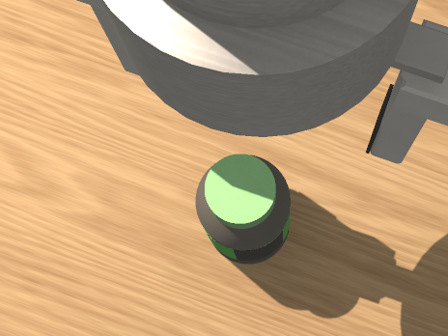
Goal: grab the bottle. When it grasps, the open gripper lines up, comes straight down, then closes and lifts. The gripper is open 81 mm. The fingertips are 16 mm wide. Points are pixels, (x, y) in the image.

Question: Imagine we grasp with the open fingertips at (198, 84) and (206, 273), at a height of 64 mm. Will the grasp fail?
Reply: Yes.
